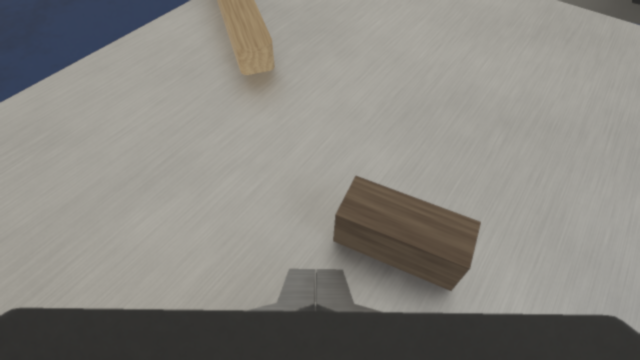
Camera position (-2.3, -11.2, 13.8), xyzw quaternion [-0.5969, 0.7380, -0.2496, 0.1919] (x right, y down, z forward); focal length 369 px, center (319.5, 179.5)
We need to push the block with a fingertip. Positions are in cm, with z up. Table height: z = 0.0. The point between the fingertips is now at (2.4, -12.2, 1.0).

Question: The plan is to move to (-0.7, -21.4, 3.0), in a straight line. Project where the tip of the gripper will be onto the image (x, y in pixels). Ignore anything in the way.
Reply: (636, 296)

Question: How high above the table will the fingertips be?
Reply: 3.0 cm

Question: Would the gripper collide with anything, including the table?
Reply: No.

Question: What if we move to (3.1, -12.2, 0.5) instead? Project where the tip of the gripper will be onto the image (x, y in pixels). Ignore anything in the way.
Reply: (311, 271)

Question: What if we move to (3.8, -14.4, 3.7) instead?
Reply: (372, 201)

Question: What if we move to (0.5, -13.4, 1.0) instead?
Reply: (363, 333)

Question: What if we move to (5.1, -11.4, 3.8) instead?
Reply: (273, 184)

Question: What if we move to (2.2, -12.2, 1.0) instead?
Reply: (316, 292)
